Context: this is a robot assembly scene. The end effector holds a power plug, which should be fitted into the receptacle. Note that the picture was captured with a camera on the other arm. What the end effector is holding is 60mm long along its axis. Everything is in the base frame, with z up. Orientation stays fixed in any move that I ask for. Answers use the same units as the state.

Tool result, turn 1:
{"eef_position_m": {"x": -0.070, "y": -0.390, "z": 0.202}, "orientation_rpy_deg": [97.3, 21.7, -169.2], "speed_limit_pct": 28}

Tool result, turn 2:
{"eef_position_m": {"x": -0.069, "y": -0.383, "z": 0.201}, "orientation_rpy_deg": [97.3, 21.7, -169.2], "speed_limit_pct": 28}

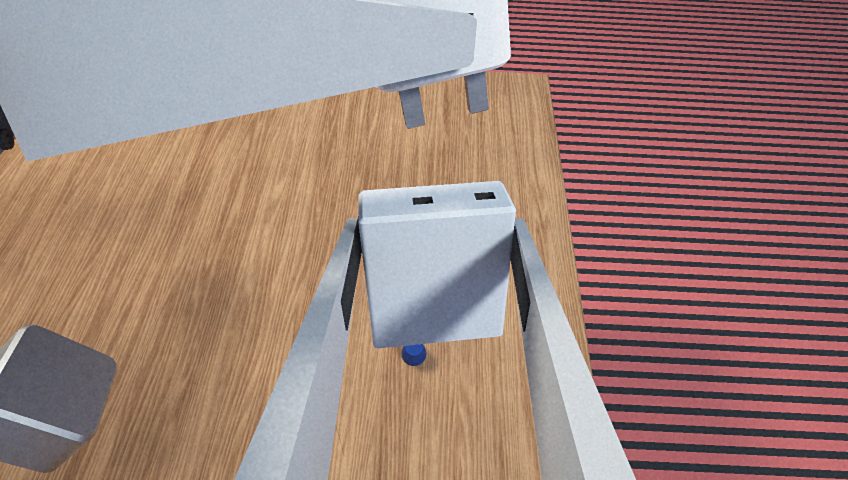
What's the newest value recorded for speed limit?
28%
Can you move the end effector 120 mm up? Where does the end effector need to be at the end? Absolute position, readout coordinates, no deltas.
{"x": -0.069, "y": -0.383, "z": 0.321}
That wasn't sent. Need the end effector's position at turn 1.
{"x": -0.070, "y": -0.390, "z": 0.202}
